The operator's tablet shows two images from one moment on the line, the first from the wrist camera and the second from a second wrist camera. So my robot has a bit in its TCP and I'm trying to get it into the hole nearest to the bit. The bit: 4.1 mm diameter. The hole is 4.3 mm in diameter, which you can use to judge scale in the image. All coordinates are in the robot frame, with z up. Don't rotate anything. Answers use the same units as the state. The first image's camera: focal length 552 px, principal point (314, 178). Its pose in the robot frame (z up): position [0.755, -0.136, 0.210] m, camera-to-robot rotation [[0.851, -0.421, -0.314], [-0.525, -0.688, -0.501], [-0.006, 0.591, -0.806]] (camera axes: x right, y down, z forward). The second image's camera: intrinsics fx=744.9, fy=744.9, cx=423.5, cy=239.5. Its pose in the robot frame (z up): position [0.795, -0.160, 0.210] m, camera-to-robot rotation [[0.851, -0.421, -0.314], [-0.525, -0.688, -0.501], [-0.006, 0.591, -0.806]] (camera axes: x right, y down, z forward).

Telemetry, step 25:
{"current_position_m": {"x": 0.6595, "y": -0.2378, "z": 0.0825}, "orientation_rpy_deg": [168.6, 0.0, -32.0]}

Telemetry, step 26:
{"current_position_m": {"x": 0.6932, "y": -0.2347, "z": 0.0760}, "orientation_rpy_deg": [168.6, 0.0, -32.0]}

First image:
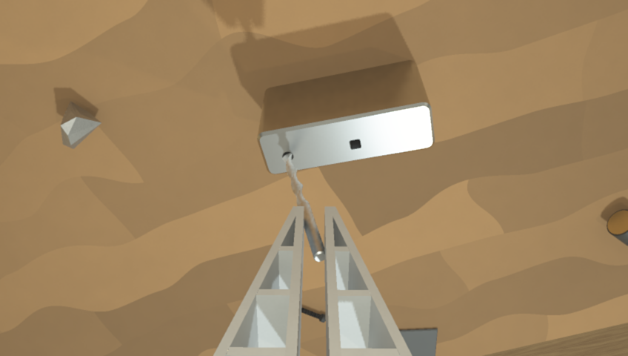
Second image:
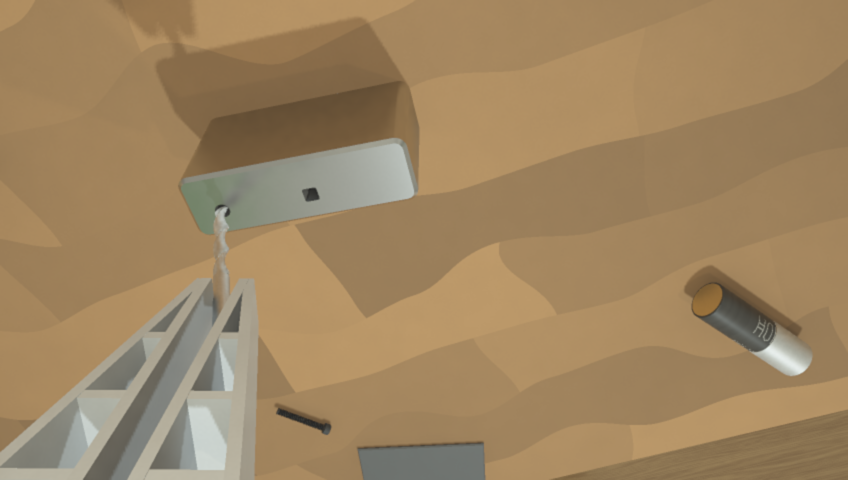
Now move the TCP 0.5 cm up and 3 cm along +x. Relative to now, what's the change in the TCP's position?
{"x": 0.0300, "y": 0.0000, "z": 0.0050}
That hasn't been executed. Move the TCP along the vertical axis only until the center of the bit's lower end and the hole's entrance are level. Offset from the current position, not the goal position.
{"x": 0.0000, "y": 0.0000, "z": -0.0006}
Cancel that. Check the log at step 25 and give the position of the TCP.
{"x": 0.6595, "y": -0.2378, "z": 0.0825}
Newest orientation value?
[168.6, 0.0, -32.0]
